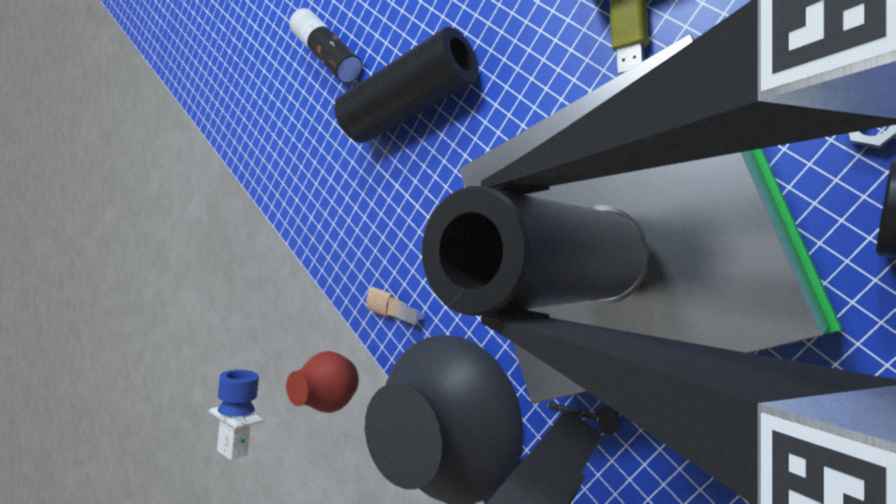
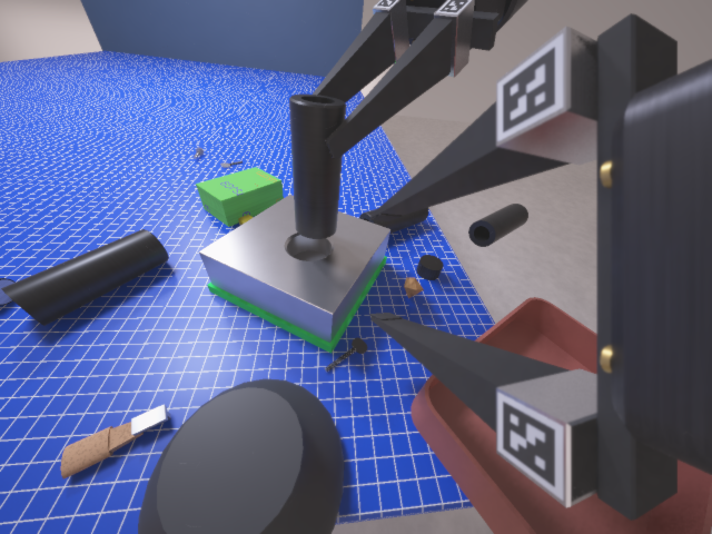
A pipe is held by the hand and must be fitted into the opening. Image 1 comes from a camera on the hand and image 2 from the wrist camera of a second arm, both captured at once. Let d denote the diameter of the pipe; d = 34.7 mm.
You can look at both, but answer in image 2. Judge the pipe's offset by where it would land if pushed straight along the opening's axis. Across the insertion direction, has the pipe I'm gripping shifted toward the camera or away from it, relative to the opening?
It has shifted away from the camera.
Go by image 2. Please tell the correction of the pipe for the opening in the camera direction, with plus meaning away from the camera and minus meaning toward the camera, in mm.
-4.4 mm
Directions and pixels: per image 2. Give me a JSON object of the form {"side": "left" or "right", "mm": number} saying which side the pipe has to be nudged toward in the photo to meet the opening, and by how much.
{"side": "left", "mm": 5.7}
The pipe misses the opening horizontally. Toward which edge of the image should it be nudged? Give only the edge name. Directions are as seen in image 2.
left
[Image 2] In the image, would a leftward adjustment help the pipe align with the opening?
Yes
